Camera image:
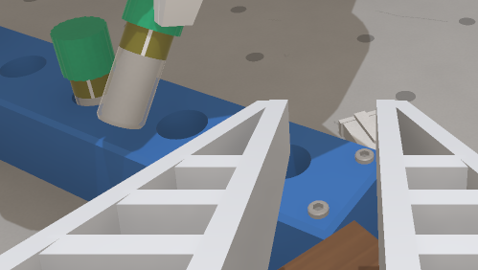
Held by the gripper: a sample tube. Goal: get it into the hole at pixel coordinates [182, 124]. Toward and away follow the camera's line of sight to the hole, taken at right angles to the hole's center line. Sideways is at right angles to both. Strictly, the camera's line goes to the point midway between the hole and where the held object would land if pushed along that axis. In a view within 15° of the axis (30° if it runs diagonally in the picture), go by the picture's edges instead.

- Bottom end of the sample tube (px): [119, 122]
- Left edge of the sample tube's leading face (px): [98, 116]
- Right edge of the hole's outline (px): [207, 118]
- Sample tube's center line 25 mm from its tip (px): [151, 27]
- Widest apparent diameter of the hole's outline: 52 px
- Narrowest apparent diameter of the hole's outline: 28 px
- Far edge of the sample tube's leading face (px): [116, 116]
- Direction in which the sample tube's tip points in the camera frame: [-0.32, 0.95, 0.03]
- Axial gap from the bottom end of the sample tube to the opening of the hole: 8 mm
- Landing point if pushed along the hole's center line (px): [126, 146]
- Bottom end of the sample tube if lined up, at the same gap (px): [177, 100]

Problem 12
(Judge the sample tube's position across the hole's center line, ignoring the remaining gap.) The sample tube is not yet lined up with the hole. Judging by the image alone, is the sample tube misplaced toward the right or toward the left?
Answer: Toward the left

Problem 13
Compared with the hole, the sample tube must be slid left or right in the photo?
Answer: Right

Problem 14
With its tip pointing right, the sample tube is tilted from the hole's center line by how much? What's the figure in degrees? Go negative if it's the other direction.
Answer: -29

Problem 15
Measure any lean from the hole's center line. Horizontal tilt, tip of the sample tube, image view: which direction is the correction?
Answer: Right

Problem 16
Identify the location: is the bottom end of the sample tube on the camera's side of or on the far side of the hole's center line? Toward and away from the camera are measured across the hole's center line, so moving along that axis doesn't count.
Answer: Camera's side

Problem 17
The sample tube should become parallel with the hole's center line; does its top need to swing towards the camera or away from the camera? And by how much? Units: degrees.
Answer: Towards, 19°

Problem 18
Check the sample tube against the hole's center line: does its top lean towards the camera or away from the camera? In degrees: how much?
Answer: Away, 19°
